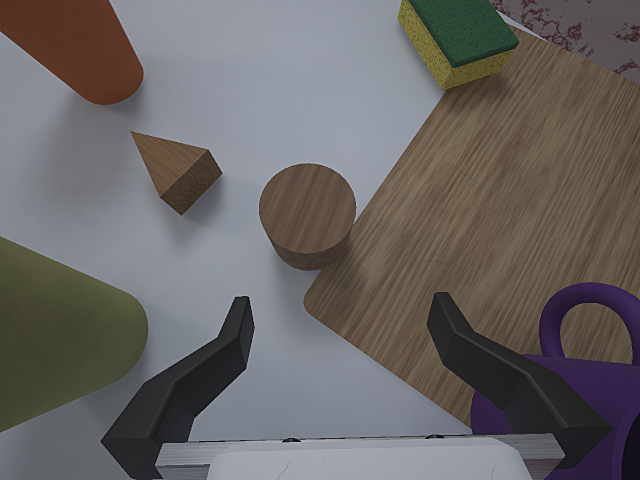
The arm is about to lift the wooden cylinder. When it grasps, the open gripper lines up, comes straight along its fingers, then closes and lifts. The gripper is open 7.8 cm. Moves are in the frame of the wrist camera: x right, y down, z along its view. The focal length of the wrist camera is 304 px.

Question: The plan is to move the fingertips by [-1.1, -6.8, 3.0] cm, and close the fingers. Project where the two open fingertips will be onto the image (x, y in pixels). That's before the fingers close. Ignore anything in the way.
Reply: [244, 172] and [390, 170]

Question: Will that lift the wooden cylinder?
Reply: No
